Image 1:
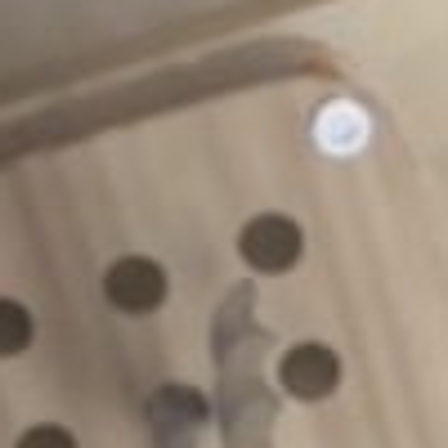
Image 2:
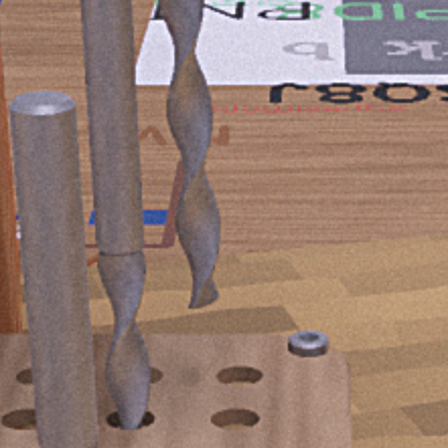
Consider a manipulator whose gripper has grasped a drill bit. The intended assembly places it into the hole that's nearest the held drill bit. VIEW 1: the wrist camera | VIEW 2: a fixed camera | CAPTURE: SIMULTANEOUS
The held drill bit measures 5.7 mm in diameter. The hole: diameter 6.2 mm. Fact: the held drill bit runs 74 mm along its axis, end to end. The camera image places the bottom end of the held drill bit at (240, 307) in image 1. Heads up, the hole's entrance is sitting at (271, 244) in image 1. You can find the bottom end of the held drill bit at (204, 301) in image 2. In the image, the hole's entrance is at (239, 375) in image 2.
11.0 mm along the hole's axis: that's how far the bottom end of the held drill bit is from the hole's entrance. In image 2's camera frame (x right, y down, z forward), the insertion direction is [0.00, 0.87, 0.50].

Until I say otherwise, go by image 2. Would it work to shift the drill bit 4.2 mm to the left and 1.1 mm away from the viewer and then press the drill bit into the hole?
Not yet. That move goes the wrong way. Swing the drill bit's tail end 2 deg to the right, pivoting on its leading end. Move the drill bit 4.2 mm to the right and 1.1 mm away from the viewer. Then slide it straight in.
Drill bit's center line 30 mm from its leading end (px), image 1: (254, 438)
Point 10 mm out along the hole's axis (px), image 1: (280, 275)
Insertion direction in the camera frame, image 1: [-0.03, -0.38, 0.93]
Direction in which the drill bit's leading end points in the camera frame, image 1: [0.00, -0.40, 0.92]
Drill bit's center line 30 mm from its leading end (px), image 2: (186, 67)
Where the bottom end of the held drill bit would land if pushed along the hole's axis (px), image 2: (207, 380)
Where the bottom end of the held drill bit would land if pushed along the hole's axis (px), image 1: (231, 271)
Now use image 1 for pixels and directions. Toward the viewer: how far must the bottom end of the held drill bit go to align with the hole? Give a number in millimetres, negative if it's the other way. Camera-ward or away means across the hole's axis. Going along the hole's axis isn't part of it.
1.5
